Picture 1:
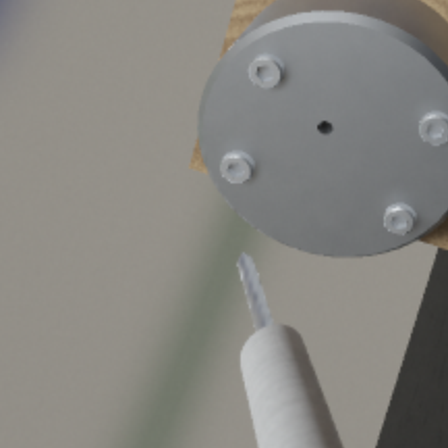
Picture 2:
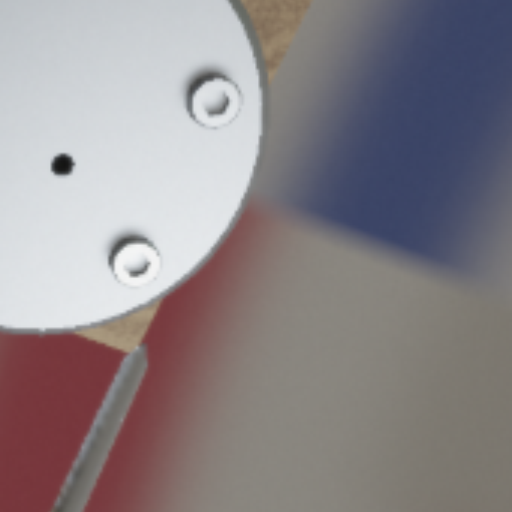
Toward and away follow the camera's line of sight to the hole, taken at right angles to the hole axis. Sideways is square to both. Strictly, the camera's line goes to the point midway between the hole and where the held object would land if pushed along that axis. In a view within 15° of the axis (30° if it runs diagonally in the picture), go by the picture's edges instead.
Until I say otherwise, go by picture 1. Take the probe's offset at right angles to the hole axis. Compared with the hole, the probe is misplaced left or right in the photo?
Left

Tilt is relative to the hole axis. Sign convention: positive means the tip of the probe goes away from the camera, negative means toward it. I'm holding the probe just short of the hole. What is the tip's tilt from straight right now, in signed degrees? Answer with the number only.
23

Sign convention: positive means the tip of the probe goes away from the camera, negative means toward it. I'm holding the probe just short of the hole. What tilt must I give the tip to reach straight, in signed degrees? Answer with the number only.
-23

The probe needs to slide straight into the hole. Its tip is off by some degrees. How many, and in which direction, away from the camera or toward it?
23 degrees, away from the camera.

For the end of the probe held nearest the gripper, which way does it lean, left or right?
right

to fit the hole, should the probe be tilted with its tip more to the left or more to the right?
right

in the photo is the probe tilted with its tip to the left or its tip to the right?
left

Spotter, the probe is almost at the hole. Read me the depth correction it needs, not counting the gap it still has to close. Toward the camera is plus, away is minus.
-3.1 mm
